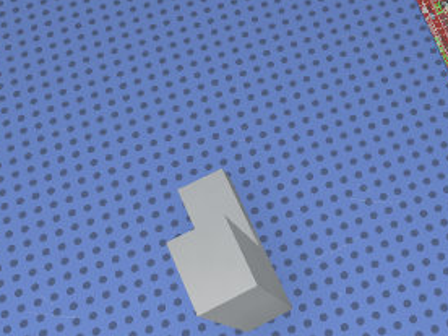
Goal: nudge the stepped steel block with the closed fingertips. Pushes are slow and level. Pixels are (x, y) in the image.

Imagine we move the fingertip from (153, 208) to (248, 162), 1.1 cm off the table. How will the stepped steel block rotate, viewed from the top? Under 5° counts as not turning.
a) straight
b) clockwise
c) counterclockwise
b
